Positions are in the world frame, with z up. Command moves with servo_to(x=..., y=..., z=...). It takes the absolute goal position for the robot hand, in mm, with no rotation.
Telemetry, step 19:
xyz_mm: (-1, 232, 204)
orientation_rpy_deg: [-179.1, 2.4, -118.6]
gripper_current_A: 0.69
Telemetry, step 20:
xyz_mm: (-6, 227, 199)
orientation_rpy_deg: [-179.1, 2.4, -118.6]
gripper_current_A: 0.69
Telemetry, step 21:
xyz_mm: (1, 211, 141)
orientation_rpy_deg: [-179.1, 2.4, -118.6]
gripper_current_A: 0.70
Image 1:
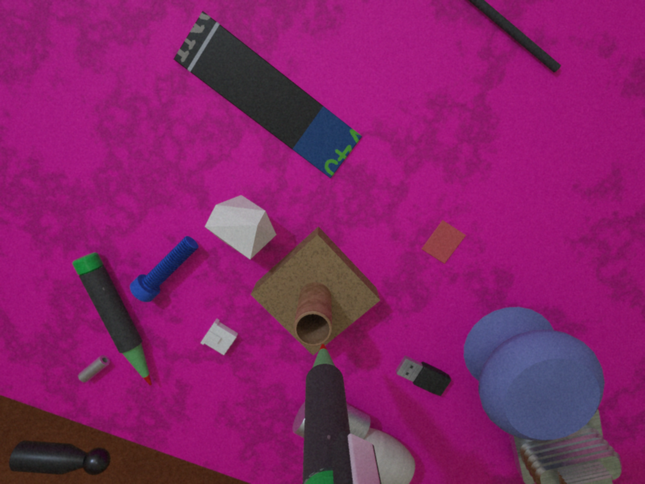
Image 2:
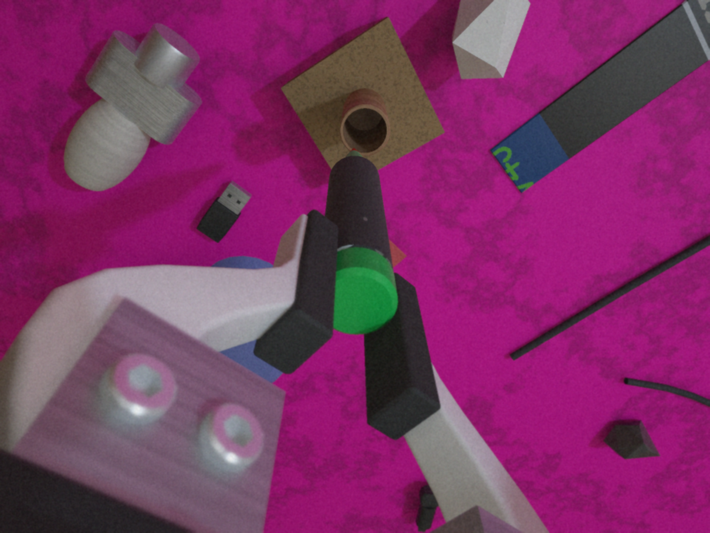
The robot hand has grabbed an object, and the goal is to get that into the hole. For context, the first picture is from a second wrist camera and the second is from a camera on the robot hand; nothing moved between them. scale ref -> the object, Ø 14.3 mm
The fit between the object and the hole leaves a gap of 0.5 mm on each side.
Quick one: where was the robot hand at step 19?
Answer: (-1, 232, 204)

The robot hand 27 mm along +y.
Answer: servo_to(x=1, y=238, z=141)
